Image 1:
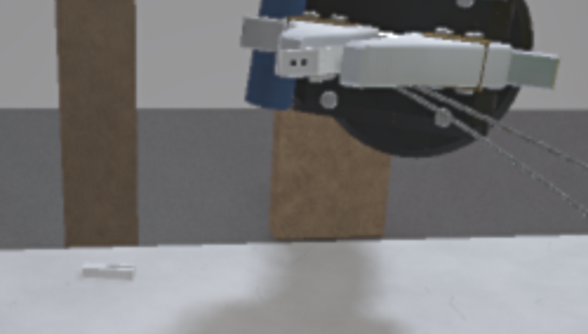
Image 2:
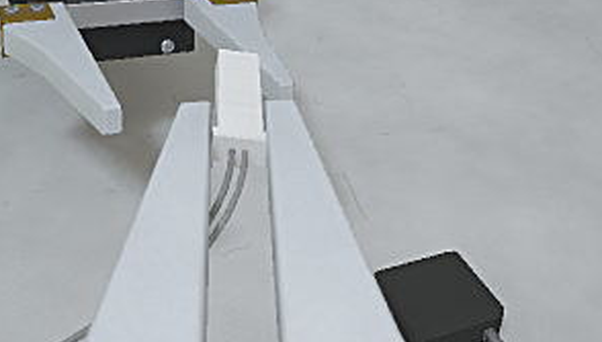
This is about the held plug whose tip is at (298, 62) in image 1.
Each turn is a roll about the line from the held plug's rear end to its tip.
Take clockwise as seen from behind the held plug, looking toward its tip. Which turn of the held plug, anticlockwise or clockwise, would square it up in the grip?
anticlockwise
